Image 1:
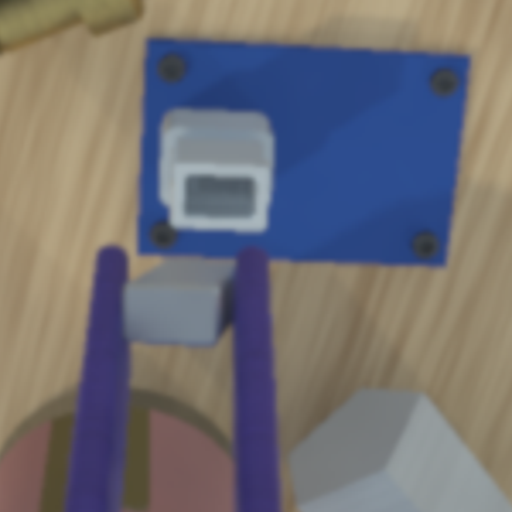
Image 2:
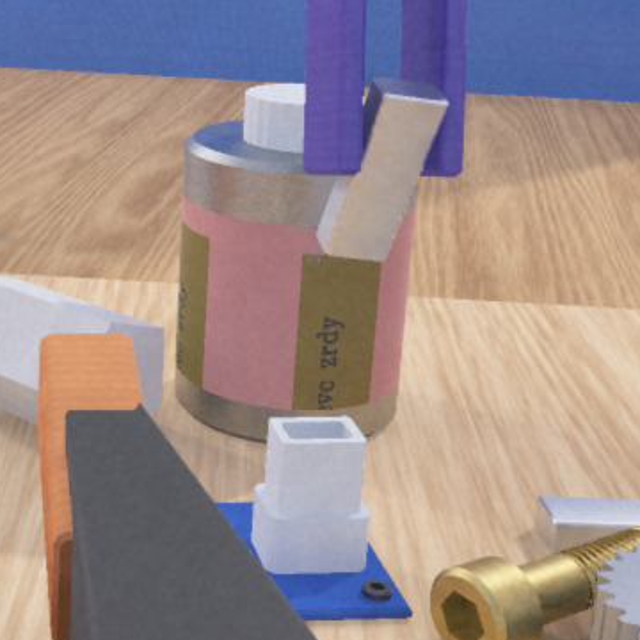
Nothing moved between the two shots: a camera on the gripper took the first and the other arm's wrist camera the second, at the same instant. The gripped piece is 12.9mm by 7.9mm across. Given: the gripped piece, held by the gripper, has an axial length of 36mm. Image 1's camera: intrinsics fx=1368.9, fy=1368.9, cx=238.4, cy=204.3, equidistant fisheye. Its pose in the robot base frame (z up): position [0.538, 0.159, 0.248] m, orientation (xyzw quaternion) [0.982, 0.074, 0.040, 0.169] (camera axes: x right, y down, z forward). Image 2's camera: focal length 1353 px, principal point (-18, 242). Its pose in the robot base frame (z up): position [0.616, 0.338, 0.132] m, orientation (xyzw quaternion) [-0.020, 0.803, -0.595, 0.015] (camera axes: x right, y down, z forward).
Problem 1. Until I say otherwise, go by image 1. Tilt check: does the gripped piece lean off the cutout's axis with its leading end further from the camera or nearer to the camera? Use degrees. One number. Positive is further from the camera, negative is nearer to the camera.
17
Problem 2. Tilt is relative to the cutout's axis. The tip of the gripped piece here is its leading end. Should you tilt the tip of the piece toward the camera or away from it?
toward
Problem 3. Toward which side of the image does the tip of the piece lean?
Right
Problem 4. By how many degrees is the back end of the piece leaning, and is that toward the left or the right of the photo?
7°, toward the left.
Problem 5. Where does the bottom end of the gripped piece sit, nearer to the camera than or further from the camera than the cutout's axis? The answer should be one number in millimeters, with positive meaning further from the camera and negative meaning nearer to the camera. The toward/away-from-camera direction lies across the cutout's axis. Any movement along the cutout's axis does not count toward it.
0.5
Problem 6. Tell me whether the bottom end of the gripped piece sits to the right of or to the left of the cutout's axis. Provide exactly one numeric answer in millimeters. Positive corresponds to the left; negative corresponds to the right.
4.3
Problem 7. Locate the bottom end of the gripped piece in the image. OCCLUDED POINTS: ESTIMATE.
(203, 285)
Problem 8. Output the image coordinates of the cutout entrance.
(220, 197)
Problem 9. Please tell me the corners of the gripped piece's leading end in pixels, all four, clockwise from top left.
(165, 261), (241, 264), (240, 308), (164, 305)
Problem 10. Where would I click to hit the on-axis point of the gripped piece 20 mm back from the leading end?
(186, 300)
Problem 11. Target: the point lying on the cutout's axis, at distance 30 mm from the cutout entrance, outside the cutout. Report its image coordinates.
(227, 258)
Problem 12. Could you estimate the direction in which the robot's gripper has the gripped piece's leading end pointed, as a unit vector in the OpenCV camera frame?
[0.09, -0.05, 0.99]
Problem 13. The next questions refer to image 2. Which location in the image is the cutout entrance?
(316, 429)
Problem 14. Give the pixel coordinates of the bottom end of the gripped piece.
(349, 248)
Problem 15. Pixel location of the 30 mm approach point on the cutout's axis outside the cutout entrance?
(327, 292)
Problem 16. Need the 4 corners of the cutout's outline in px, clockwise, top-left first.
(280, 421), (342, 420), (354, 437), (290, 438)
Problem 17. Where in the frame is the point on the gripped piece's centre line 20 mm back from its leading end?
(383, 162)
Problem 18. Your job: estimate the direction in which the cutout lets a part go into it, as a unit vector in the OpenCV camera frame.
[0.00, 0.96, 0.29]
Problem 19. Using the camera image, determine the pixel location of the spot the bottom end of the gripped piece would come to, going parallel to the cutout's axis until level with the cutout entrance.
(335, 427)
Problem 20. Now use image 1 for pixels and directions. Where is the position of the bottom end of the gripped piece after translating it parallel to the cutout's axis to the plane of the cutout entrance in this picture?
(197, 201)
